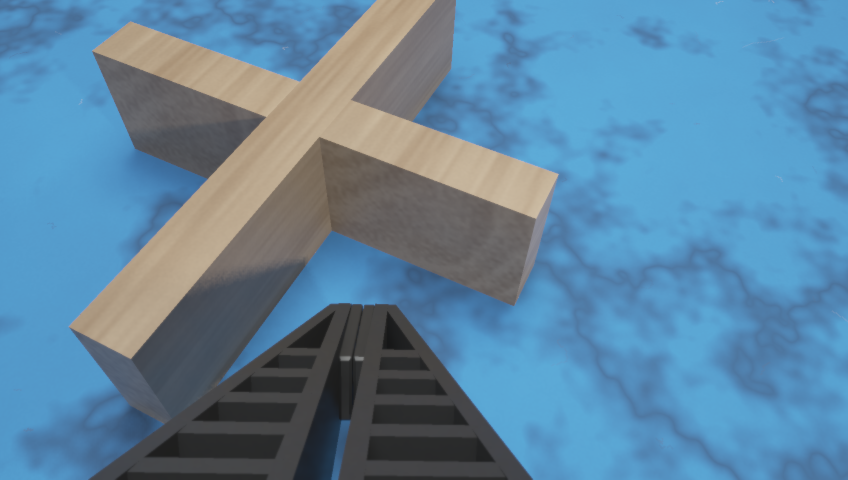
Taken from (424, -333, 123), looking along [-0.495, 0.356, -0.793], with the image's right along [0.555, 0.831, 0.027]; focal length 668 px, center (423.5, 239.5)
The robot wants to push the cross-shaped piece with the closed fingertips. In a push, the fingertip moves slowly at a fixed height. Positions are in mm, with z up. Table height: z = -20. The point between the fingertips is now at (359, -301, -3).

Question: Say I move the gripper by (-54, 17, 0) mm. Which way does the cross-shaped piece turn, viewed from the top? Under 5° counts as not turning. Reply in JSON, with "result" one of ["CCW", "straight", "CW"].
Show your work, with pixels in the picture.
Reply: The push goes from (363, 331) to (314, 150).
In the picture, it goes mostly up.
The center of mass is at (316, 159).
The push's line passes through the center of mass.
Pushing up, through the center of mass, slides it with almost no turn.
Answer: {"result": "straight"}

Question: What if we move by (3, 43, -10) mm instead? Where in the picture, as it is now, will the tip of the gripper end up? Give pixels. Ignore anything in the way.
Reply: (520, 276)

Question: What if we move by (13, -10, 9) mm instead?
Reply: (352, 383)
